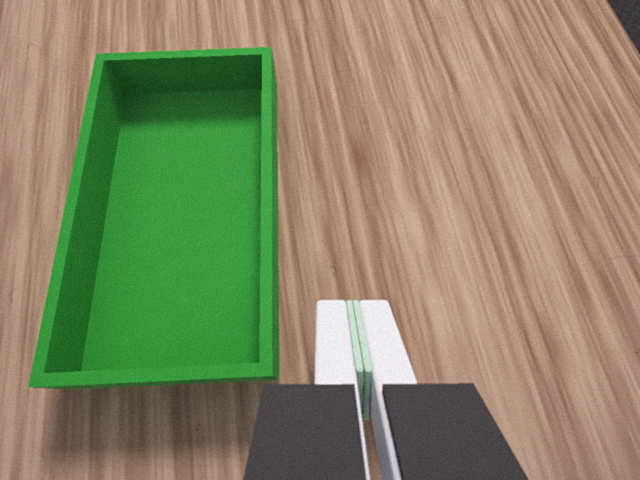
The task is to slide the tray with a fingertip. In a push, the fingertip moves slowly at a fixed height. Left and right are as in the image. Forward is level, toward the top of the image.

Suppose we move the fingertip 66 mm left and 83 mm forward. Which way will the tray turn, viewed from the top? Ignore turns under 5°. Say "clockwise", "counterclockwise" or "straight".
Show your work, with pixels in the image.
The push goes from (351, 319) to (186, 118).
In the image, it goes mostly up.
The center of mass is at (183, 207). Projected to the push's height, it's at (174, 195).
The push's line passes right of the center of mass.
Pushing up, right of the center of mass, turns it counterclockwise.
Answer: counterclockwise

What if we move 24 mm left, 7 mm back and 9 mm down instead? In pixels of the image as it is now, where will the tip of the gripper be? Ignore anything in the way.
(283, 345)

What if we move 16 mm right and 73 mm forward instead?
(387, 138)

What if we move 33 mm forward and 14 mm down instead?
(347, 244)

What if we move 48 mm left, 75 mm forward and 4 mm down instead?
(230, 141)
